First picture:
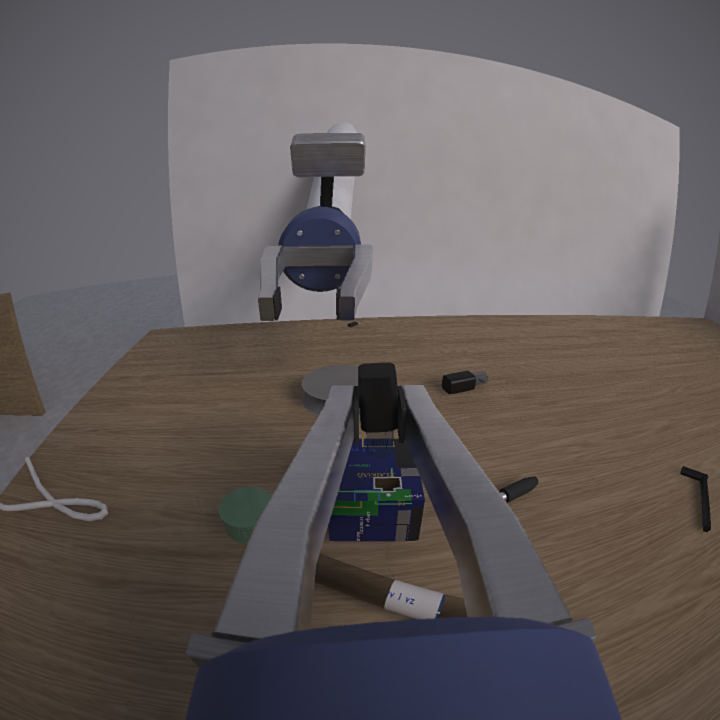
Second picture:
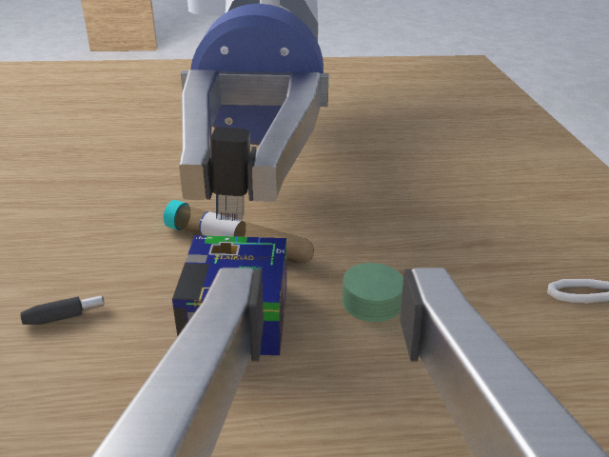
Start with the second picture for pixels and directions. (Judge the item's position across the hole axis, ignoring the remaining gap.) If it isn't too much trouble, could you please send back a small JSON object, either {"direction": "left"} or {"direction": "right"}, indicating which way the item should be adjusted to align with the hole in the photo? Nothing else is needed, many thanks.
{"direction": "left"}
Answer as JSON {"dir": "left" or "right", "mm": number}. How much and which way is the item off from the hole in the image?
{"dir": "right", "mm": 3.7}
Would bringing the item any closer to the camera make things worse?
Yes
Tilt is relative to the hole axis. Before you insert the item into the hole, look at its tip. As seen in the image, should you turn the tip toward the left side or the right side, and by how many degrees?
The right side, 4 degrees
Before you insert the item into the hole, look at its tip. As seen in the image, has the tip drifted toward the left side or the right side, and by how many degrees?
The left side, 4 degrees
